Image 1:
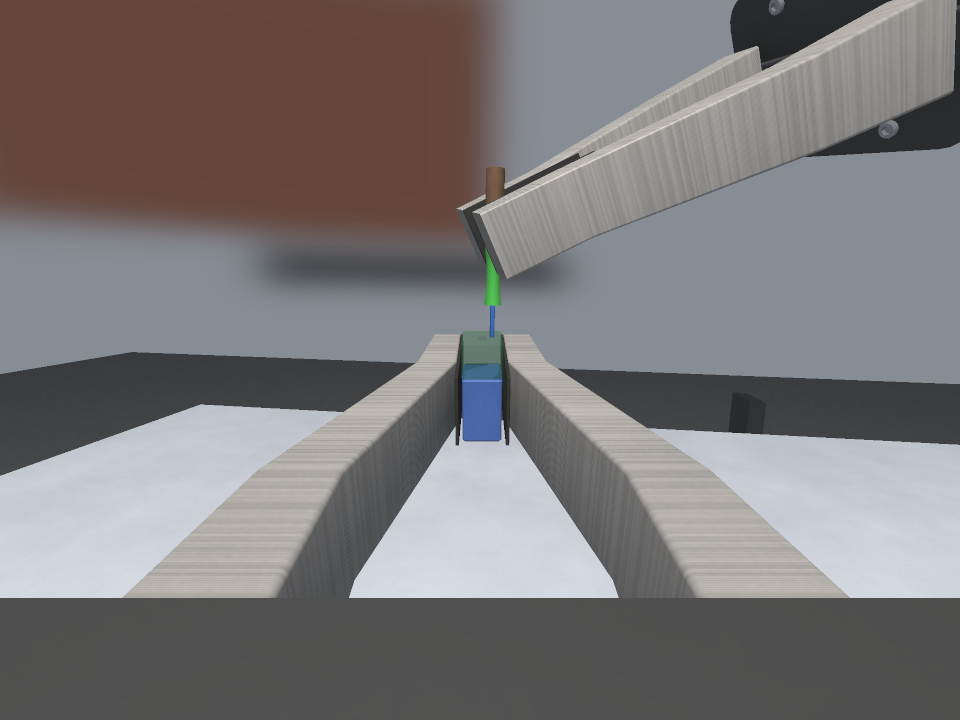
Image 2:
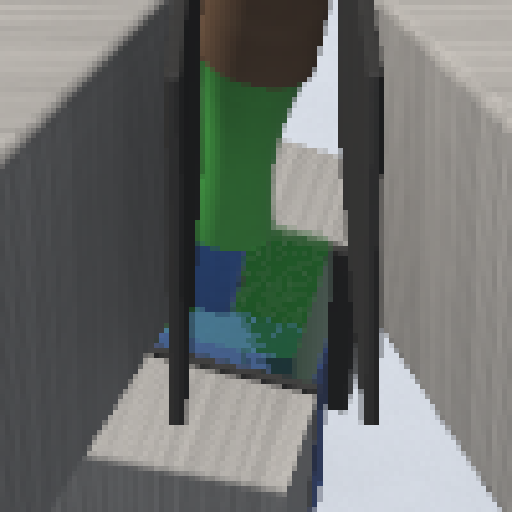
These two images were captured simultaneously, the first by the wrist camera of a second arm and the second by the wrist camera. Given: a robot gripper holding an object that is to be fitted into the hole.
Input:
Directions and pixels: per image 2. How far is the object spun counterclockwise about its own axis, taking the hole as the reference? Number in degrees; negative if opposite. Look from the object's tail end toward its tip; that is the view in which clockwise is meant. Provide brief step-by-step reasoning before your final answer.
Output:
Across its tip, its midline runs from (180, 296) to (232, 311)
Matched to the hole, that would run from (180, 296) to (232, 312)
So it's rolled about 2° counterclockwise
=> 2
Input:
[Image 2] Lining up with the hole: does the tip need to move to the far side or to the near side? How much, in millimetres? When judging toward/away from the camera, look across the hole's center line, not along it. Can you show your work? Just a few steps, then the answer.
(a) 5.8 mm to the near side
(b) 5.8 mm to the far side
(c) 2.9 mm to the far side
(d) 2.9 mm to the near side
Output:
Image 2: tip at (206, 304), hole at (215, 276)
Image 1: tip at (491, 336), hole at (482, 338)
Let g be the gap along the axis, d the offset away from image 2's camera, and s the offset to the right in image 2
s ≈ -0.7 mm
In image 2 it looks -2.0 mm out along the axis: 0.65 g + 0.76 d = -2.0
In image 1 it looks 0.4 mm out along the axis: 0.95 g - 0.09 d + 0.29 s = 0.4
Solving: g = 0.4 mm, d = -2.9 mm
=> c
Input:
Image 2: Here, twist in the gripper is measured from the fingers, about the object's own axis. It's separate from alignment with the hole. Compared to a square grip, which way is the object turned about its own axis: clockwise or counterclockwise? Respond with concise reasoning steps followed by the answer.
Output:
Across its tip, its midline runs from (180, 296) to (232, 311)
Square in the fingers, that would run from (179, 301) to (233, 306)
So it's rolled about 14° clockwise
=> Clockwise
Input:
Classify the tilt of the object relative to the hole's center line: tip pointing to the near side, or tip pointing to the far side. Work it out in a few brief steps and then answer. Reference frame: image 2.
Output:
Tip at (206, 304)
30 mm back along its center line: (262, 23)
If it were straight, that would be at (202, 3)
The difference has a component of 17.5 px to the near side
At about 10.77 px/mm, that's 17.5 / 10.77 = 1.6 mm
Its tail end leans asin(1.6 / 30) = 3° that way, so its tip points to the far side
=> Far side
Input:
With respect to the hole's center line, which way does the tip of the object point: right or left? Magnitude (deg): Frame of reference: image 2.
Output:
Left, 7°
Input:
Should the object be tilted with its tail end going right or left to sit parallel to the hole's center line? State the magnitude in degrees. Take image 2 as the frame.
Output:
Left, 7°
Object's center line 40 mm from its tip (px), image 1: (494, 200)
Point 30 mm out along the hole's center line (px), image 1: (482, 237)
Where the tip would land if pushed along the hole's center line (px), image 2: (206, 307)
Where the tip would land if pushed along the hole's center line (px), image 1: (491, 337)
